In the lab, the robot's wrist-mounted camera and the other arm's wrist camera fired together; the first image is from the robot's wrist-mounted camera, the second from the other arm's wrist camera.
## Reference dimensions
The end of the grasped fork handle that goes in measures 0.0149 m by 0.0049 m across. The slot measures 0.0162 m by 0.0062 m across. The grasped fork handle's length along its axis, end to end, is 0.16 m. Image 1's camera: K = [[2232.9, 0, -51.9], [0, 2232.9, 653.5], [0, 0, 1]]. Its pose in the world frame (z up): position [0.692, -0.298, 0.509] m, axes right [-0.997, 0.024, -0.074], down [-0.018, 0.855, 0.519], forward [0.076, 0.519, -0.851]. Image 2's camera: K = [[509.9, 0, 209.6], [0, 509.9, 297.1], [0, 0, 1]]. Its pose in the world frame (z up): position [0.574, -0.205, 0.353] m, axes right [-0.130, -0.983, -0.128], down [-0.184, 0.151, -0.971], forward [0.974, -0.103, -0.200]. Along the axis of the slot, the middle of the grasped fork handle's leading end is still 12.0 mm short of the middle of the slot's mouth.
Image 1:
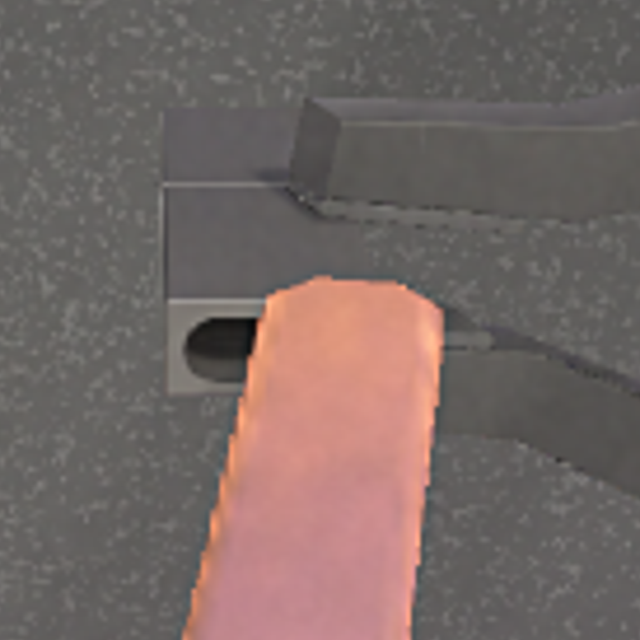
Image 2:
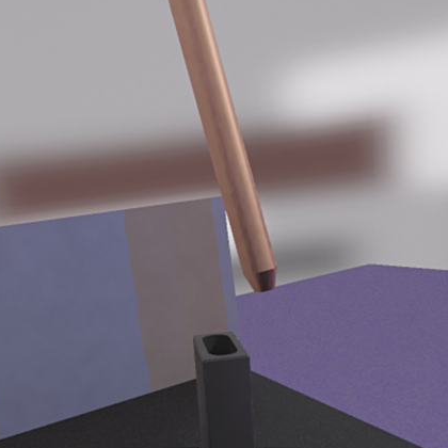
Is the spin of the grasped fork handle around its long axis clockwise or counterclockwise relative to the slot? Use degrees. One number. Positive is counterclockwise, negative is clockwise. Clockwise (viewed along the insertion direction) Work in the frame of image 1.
0

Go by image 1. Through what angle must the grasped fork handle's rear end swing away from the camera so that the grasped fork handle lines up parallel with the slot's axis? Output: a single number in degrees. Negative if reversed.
-8

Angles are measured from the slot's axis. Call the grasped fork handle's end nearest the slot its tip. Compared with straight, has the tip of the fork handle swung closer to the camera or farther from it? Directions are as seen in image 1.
closer

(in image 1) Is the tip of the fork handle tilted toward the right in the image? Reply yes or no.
yes

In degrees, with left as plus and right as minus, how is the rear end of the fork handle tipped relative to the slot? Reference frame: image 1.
+11°

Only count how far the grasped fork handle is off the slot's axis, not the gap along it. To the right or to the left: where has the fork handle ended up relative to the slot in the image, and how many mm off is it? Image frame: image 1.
To the right, 8 mm

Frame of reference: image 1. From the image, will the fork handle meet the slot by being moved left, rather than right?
Yes

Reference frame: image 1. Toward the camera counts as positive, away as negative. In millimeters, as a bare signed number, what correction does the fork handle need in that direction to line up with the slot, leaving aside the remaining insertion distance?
-8

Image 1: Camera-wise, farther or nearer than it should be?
Nearer
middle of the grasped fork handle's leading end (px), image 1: [356, 296]
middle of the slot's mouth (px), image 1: [272, 350]
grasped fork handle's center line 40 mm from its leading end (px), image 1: [306, 577]
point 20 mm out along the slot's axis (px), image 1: [285, 435]
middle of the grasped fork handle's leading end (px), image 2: [264, 290]
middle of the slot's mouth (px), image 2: [219, 344]
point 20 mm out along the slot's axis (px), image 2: [212, 251]
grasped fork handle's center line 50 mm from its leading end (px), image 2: [197, 44]
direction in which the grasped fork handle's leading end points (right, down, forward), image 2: [0.27, 0.96, 0.06]
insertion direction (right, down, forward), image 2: [0.07, 0.98, 0.20]
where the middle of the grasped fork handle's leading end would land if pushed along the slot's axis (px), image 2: [267, 347]
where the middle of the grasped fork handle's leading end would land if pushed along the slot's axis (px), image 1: [345, 252]

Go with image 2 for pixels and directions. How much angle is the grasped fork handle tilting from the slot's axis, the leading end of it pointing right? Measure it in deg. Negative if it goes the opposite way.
12
